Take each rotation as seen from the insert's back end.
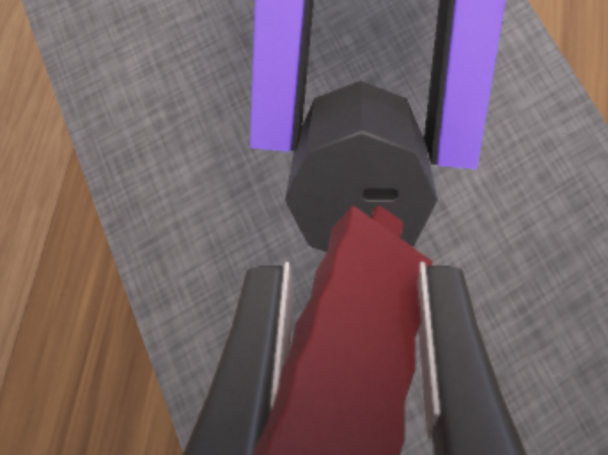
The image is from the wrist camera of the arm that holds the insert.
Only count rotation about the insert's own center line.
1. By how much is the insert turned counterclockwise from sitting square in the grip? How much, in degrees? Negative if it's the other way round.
-30.5
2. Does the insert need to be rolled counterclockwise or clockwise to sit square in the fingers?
Counterclockwise
